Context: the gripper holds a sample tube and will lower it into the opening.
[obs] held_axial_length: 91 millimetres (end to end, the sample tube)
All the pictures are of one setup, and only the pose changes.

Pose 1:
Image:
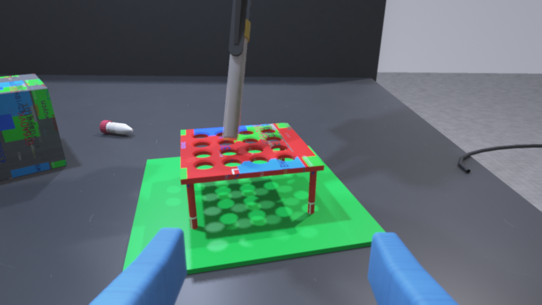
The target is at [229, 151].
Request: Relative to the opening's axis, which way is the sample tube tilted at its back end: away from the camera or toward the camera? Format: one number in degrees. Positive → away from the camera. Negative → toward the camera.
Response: 30.9

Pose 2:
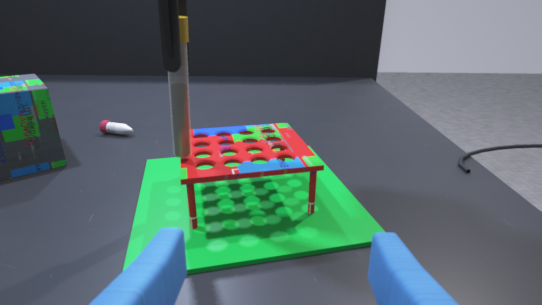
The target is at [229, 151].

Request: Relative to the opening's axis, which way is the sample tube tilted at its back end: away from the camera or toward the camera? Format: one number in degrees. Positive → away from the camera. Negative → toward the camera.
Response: -3.6

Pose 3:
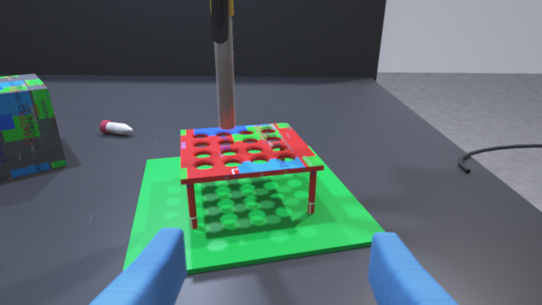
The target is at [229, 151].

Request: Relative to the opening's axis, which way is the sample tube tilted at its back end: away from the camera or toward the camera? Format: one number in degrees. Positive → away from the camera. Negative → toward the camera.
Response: 0.0

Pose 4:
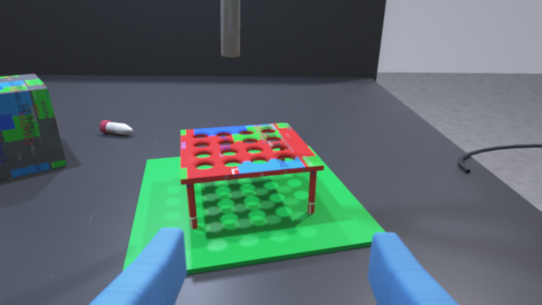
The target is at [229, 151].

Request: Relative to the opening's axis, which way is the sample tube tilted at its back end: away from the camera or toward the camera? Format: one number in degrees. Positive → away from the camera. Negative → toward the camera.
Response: 1.0

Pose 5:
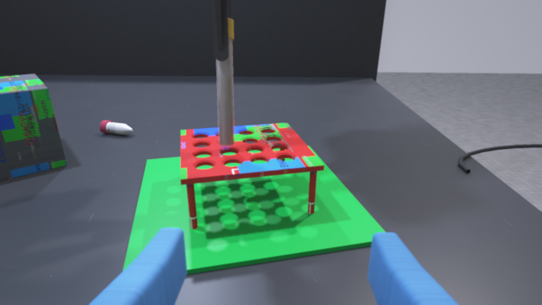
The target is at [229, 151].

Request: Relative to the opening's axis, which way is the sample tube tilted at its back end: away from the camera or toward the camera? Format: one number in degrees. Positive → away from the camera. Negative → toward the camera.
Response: 19.9

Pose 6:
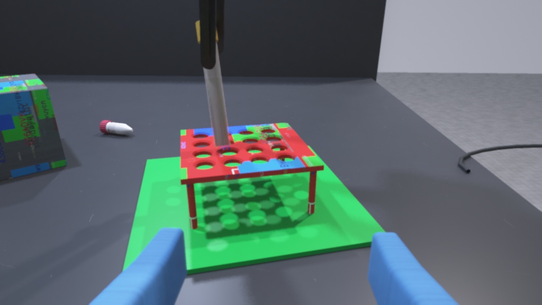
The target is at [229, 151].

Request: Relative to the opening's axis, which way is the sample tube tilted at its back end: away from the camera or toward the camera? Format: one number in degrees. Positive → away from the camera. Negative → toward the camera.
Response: 21.2

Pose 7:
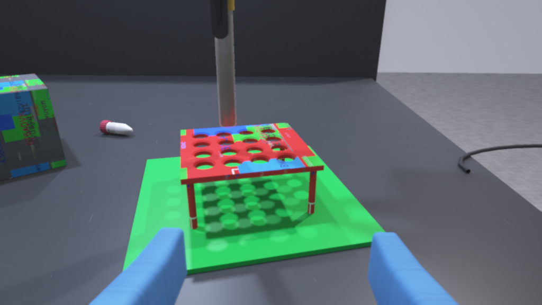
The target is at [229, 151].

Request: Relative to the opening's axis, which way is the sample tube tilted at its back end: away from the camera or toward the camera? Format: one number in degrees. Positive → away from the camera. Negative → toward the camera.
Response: 0.0

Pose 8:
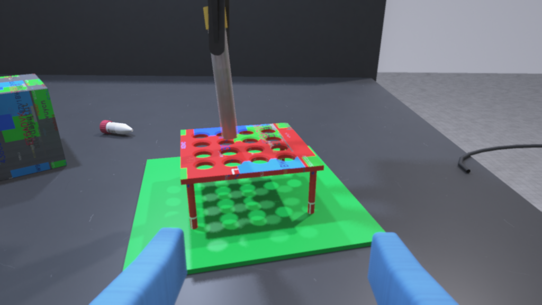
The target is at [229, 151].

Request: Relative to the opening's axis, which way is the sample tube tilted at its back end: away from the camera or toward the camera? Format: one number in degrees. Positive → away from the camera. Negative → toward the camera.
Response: 7.3
